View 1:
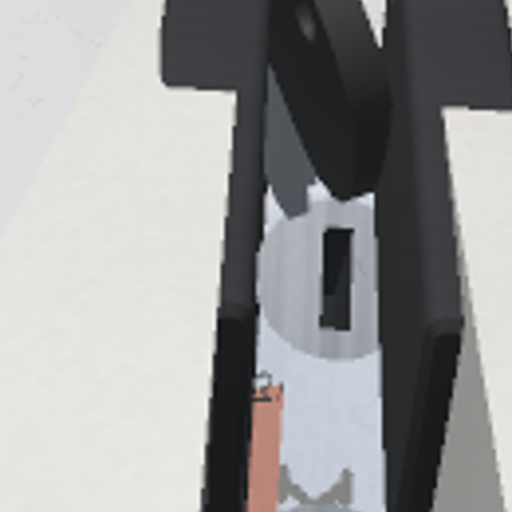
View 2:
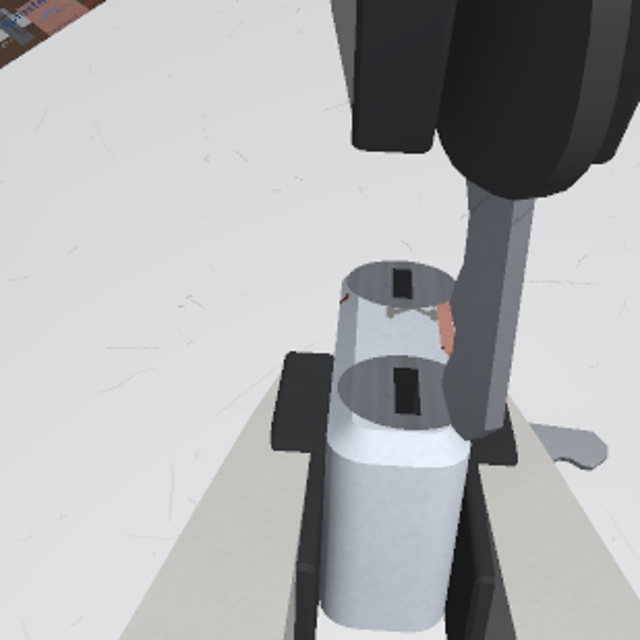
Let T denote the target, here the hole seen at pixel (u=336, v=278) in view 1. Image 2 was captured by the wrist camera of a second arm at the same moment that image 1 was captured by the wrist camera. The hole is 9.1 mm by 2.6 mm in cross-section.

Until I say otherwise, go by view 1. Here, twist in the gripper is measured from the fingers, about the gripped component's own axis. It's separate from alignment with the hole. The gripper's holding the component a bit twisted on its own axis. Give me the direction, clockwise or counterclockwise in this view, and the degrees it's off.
Counterclockwise, 24°
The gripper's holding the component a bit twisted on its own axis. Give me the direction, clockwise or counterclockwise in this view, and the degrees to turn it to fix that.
Clockwise, 24°
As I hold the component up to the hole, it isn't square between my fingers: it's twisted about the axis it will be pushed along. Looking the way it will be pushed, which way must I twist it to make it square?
Clockwise
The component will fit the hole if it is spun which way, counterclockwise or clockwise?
clockwise
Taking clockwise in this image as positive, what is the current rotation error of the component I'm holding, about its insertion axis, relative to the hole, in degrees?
-24°
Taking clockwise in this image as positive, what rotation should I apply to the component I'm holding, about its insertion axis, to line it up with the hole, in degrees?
+24°
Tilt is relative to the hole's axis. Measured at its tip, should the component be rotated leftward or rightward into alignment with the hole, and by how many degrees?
Rightward, 2°
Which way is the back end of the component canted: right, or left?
It's canted right.
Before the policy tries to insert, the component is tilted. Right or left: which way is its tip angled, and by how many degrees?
Left, 2 degrees
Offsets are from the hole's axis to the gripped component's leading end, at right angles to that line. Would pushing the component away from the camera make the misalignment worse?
Yes
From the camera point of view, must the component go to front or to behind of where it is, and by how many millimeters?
To front, 7.1 mm
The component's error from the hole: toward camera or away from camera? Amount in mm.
Away from camera, 7.1 mm.
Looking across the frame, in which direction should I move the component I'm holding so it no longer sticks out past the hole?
To the right.
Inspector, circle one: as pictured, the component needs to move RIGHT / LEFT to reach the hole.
Right
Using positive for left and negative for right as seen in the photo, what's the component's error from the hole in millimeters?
+6.6 mm
